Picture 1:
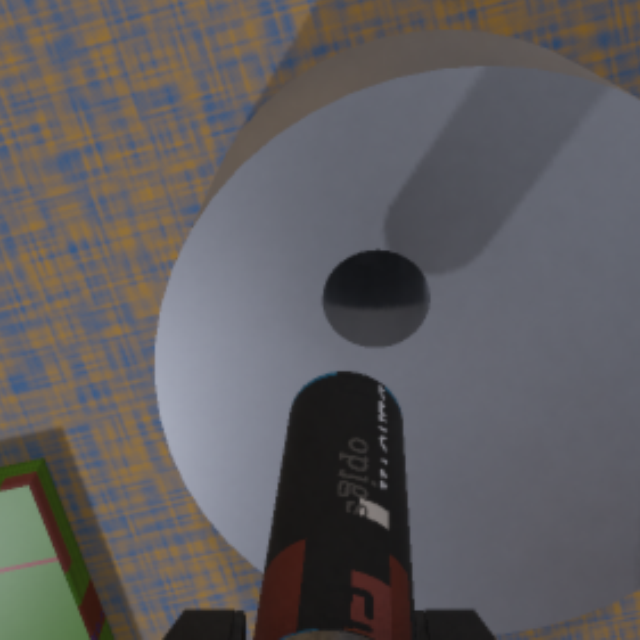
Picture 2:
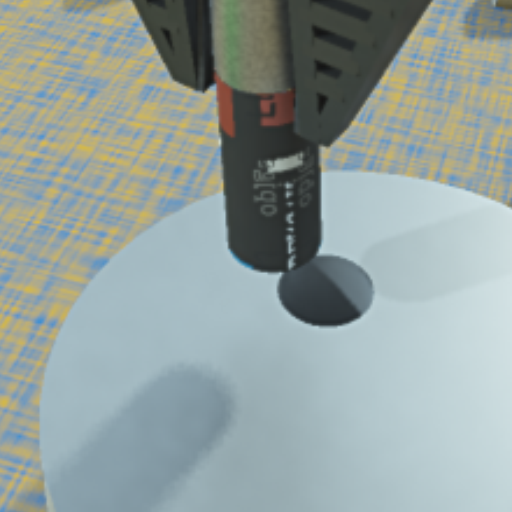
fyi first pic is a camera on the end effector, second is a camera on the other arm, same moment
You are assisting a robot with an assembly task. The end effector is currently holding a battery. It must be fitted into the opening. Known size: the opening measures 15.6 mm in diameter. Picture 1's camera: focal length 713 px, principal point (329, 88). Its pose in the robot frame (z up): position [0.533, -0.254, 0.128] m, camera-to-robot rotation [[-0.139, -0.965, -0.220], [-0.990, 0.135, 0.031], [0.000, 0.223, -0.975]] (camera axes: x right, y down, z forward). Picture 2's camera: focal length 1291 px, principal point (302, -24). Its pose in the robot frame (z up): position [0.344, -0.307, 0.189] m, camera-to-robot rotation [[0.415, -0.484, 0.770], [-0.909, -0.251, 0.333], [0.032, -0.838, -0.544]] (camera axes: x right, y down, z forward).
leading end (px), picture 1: (345, 418)
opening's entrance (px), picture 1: (376, 299)
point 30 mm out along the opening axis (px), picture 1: (394, 448)
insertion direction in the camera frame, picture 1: [0.00, -0.22, 0.97]
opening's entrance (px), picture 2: (325, 289)
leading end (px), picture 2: (274, 240)
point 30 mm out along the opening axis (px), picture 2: (334, 146)
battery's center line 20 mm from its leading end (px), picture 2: (270, 137)
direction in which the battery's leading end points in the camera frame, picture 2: [0.02, 0.85, 0.53]
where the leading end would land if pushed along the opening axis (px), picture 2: (273, 309)
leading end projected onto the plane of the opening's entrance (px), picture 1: (343, 350)

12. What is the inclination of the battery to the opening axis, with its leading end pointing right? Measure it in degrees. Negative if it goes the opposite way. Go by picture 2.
3.2

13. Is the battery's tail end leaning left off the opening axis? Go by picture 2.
yes

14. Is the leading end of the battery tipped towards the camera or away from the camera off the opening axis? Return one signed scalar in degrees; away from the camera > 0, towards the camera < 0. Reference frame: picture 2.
-0.9

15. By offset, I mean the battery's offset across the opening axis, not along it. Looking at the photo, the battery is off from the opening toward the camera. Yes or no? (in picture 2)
Yes

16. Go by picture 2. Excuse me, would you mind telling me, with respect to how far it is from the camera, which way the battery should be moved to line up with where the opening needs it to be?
Farther from the camera

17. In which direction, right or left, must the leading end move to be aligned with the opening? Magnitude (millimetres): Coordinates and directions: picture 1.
right, 5.3 mm

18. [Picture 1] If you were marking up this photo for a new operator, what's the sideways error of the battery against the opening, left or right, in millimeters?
Left, 5.3 mm

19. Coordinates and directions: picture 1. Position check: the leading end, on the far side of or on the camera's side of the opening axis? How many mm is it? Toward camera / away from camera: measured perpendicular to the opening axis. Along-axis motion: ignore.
far side, 7.8 mm

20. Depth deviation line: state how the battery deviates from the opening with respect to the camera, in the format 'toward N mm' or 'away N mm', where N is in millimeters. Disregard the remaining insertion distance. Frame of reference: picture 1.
away 7.8 mm
